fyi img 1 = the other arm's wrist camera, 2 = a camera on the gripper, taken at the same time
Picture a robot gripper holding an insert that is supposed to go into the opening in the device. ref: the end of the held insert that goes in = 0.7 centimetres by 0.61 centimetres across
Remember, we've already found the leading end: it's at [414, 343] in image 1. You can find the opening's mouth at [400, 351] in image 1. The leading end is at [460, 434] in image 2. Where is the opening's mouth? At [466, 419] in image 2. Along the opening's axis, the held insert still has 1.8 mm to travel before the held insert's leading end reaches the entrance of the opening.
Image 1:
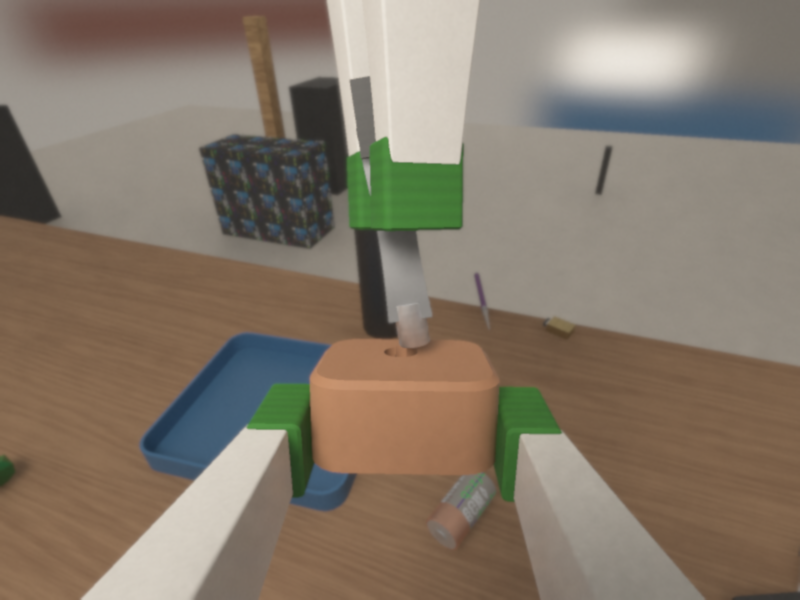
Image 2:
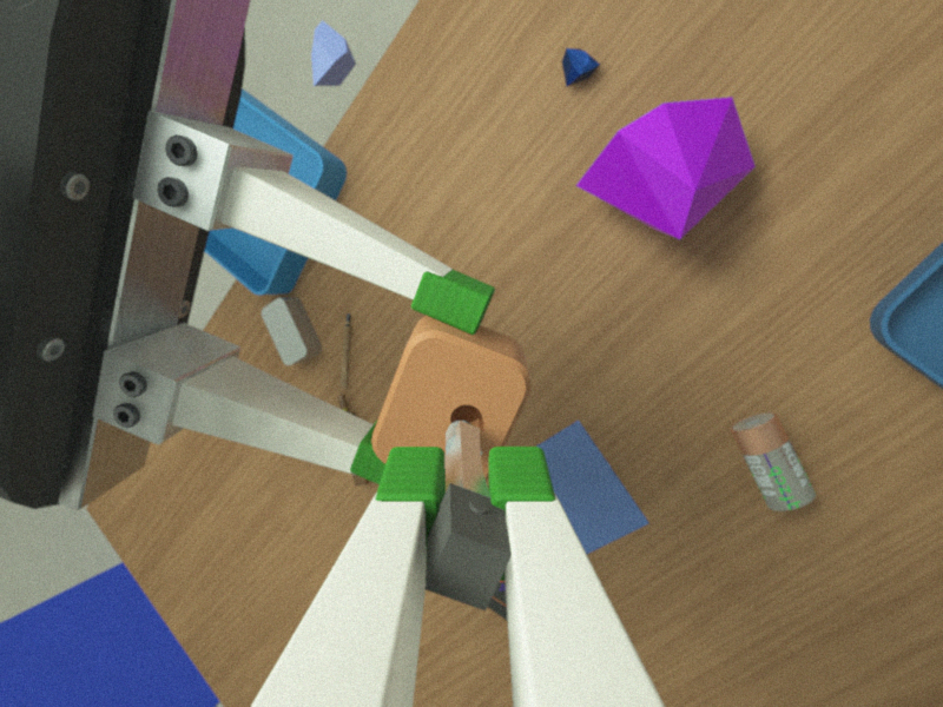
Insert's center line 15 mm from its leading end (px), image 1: [403, 268]
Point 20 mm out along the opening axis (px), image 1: [401, 250]
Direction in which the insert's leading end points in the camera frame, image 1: [0.15, 0.97, 0.18]
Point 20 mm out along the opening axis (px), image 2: [462, 470]
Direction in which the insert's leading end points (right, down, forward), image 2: [-0.05, -0.18, 0.98]
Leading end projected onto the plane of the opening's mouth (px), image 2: [461, 430]
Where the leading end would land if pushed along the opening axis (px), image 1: [414, 352]

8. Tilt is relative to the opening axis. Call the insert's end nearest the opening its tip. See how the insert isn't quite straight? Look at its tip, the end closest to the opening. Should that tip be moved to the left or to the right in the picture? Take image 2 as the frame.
Right

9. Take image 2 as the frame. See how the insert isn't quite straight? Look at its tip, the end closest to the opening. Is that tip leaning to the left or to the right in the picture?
Left

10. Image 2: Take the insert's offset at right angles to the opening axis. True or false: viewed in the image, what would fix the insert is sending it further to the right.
True

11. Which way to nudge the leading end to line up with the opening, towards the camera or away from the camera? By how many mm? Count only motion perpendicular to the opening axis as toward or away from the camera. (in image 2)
3 mm towards

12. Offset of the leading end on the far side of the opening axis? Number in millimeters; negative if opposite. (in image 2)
3

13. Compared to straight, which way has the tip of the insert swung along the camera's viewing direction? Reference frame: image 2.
Away from the camera
